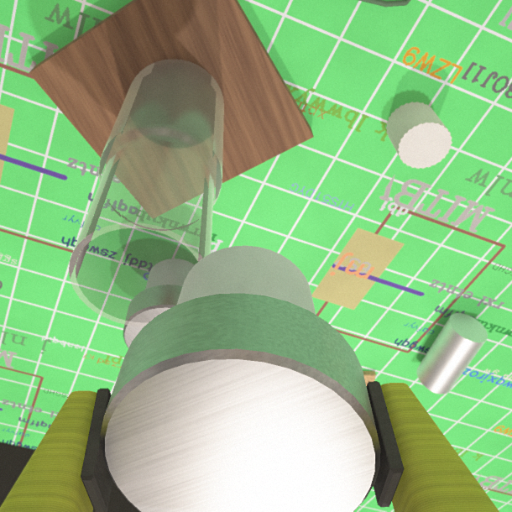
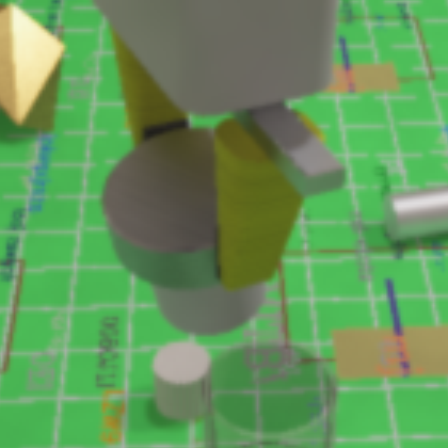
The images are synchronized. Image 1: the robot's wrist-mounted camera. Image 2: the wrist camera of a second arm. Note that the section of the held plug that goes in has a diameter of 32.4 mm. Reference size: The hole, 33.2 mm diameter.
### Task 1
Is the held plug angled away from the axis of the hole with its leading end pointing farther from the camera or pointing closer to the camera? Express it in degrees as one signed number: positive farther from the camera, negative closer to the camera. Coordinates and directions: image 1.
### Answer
8
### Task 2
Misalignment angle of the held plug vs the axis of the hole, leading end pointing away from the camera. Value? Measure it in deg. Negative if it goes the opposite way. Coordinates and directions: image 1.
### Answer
8
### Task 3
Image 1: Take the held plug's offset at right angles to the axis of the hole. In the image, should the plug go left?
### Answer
Yes
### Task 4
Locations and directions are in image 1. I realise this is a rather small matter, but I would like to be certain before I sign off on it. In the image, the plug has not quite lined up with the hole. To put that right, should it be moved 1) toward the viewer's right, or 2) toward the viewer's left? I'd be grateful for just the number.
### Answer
2
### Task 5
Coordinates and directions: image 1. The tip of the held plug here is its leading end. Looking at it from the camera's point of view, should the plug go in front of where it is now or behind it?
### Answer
behind
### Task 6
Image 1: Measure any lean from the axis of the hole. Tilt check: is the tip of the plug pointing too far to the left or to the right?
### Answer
right
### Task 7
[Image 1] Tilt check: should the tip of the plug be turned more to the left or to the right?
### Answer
left
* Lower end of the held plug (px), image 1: (246, 301)
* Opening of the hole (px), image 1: (139, 278)
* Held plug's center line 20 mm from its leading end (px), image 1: (242, 363)
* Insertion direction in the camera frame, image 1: [0.02, -0.55, 0.83]
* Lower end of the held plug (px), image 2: (211, 292)
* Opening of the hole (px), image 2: (269, 385)
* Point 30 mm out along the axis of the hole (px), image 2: (269, 303)
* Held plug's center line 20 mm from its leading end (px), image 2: (201, 243)
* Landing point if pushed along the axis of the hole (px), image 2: (213, 326)
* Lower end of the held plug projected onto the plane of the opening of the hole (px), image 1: (244, 265)
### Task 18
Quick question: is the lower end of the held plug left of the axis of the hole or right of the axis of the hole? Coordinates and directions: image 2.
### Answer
Left
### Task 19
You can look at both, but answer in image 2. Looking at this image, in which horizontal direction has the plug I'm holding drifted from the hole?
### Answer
To the left.
